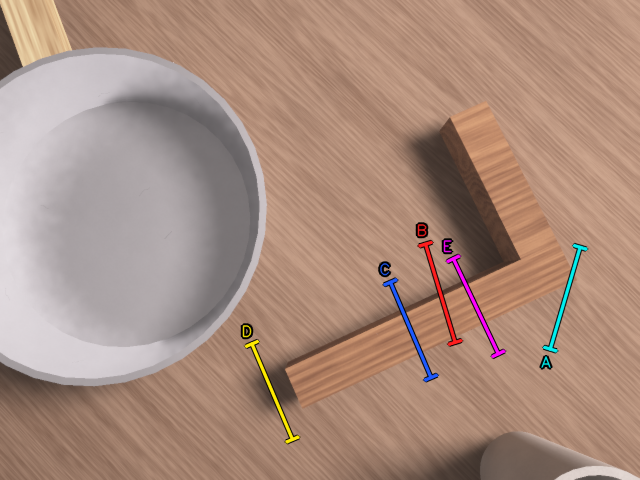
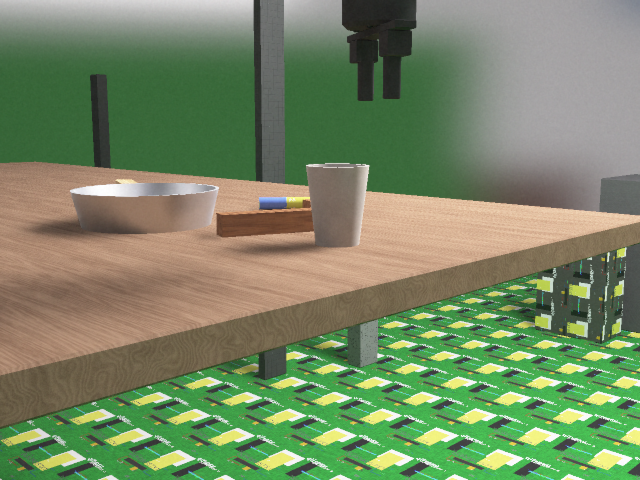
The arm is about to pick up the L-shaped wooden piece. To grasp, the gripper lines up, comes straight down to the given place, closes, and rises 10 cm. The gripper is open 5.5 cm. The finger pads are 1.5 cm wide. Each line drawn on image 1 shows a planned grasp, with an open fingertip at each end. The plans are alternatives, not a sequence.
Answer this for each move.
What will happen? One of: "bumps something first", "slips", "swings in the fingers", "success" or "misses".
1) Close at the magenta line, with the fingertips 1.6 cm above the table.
success
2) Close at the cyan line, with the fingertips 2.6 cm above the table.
misses
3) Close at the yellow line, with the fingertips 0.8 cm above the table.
bumps something first
